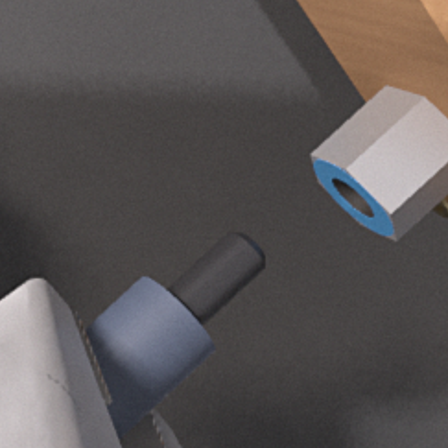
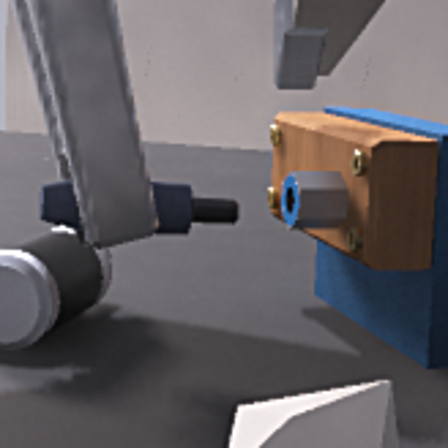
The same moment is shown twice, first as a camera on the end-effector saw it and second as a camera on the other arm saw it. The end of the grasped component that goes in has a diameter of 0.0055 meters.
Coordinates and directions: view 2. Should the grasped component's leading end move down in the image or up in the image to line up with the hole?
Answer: Up
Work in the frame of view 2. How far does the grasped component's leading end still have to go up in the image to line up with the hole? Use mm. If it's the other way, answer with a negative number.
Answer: +2
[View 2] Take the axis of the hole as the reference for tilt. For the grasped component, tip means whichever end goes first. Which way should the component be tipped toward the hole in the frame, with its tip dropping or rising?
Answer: rising
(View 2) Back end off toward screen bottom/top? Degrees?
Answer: Toward screen top, 3°
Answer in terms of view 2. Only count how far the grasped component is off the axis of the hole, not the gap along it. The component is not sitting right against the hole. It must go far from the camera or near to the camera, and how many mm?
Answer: Near to the camera, by 3 mm.
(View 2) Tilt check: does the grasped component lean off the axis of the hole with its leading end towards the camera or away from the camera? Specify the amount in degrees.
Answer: Towards, 1°
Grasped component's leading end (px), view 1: [251, 245]
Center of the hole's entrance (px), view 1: [353, 197]
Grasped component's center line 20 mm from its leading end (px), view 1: [117, 370]
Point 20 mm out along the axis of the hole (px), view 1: [214, 324]
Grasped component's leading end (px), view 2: [237, 212]
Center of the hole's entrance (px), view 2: [290, 200]
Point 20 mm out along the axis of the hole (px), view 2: [199, 200]
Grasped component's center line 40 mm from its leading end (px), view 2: [49, 203]
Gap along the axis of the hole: 11 mm
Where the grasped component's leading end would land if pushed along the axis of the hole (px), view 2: [286, 211]
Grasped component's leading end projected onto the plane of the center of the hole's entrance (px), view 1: [327, 176]
